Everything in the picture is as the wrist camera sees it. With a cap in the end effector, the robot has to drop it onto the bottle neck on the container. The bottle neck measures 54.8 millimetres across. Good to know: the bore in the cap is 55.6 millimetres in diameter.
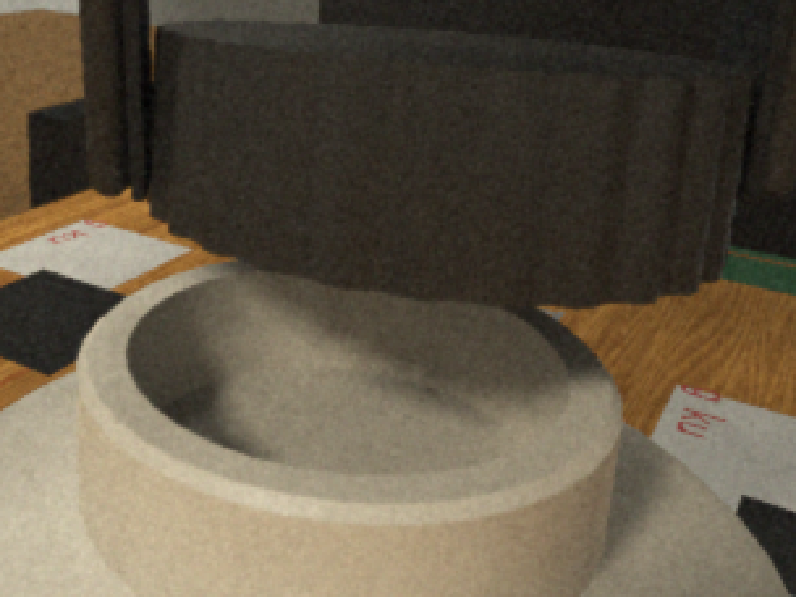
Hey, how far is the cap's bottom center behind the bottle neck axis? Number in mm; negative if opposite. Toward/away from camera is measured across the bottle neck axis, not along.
+10.5

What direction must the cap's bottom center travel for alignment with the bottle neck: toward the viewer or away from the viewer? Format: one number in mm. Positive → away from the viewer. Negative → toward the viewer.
-10.5

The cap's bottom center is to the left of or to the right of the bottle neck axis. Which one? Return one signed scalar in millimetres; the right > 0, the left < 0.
+7.3

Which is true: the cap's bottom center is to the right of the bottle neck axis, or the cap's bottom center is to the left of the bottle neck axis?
Right

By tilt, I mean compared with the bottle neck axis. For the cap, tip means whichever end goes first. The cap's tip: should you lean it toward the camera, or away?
away

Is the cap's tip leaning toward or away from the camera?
It's leaning toward the camera.

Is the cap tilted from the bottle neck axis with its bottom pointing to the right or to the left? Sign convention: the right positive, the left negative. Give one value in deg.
-1

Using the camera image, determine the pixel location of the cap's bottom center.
(422, 216)

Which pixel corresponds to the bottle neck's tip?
(343, 349)

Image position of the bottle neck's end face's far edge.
(357, 257)

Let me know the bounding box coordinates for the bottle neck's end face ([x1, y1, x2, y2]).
[88, 255, 609, 504]

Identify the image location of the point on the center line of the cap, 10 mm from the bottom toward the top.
(432, 126)

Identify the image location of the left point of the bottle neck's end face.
(99, 323)

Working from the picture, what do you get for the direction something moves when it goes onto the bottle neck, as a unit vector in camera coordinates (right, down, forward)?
[-0.03, 0.96, 0.27]

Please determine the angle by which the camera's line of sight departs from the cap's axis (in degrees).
77 degrees

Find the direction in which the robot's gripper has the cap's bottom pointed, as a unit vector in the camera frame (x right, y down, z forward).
[-0.07, 0.98, 0.17]

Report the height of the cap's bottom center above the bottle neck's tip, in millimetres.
11.6 mm

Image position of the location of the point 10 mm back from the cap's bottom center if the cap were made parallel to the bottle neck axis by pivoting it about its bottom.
(430, 127)

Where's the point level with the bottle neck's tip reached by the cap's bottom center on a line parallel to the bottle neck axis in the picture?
(414, 313)
